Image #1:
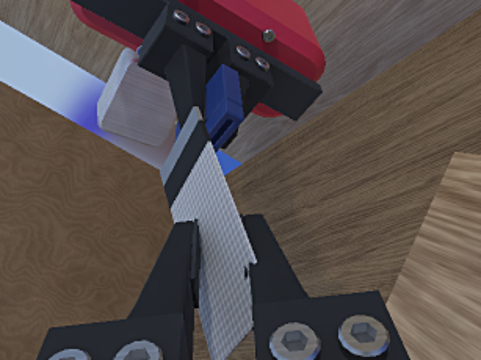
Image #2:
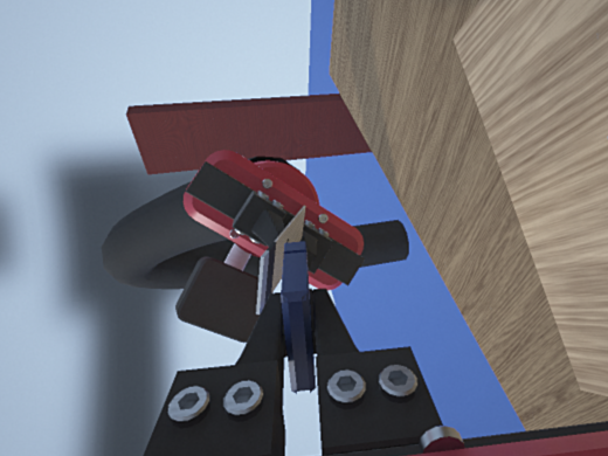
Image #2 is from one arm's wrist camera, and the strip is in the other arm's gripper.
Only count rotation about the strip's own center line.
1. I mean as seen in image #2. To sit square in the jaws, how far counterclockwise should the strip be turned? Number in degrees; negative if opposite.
-29

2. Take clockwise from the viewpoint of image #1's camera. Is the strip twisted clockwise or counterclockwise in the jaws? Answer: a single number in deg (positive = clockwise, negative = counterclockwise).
29
